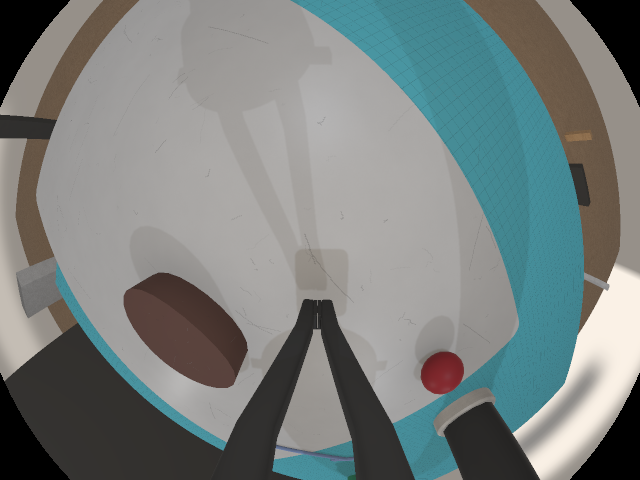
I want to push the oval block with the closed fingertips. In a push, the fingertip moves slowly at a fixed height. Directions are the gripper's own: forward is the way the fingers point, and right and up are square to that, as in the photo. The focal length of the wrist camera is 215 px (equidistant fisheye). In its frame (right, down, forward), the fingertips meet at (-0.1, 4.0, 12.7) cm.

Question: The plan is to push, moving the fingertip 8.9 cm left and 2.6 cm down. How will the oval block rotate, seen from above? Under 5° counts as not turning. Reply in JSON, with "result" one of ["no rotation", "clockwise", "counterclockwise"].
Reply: {"result": "no rotation"}

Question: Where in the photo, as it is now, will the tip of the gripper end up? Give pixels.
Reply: (197, 325)

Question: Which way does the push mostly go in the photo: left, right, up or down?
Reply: left

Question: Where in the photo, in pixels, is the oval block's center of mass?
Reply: (183, 331)
